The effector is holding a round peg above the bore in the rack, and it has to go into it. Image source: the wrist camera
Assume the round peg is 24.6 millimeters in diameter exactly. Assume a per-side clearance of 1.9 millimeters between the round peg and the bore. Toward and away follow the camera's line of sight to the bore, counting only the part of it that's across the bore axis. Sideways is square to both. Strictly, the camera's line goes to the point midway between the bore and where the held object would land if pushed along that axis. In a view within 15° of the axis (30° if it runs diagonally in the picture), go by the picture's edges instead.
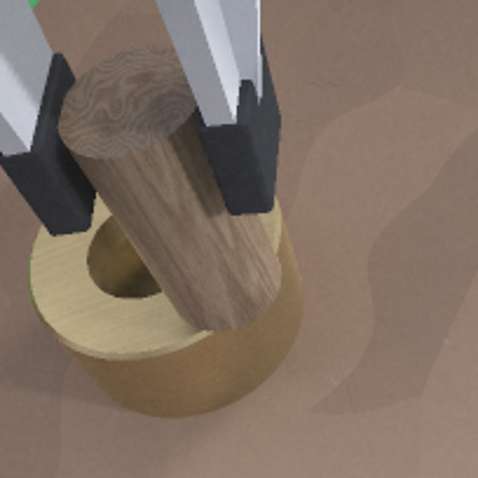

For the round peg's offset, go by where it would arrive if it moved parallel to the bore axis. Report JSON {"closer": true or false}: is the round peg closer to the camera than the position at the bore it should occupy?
{"closer": true}
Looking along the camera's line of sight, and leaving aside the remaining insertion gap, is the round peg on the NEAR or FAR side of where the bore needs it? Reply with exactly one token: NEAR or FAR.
NEAR
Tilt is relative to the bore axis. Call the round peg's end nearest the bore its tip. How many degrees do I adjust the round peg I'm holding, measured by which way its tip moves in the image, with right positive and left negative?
-2°
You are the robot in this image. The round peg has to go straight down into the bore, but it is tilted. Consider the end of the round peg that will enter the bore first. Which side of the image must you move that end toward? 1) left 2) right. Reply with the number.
1
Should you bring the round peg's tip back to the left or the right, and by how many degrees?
The left, 2°
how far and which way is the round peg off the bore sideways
12 mm right
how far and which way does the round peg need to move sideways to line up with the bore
12 mm left
